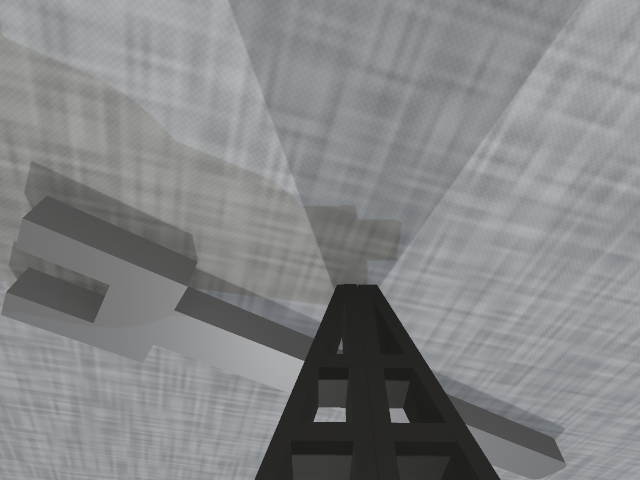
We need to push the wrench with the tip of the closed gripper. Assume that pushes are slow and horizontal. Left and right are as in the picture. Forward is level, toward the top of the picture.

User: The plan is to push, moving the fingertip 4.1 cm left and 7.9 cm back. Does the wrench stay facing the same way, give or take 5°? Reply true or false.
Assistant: false

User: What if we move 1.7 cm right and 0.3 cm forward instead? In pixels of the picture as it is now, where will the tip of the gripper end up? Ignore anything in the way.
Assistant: [418, 294]
